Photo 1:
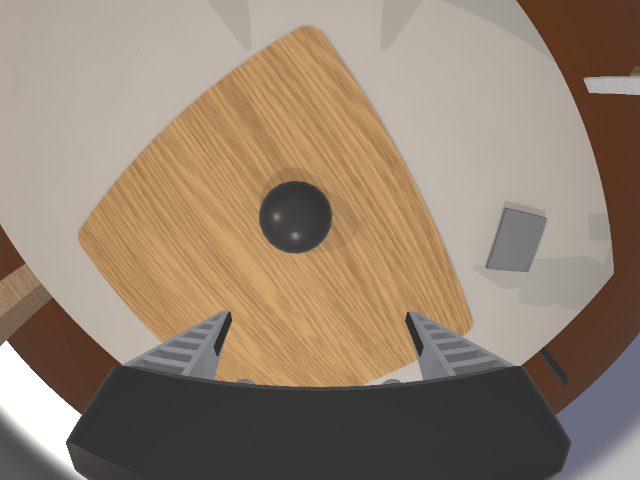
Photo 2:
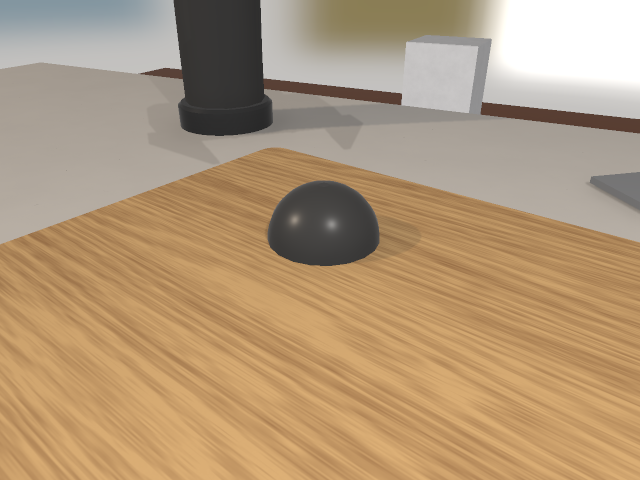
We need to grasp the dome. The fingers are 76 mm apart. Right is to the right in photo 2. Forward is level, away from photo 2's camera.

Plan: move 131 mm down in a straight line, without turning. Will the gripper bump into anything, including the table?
Yes
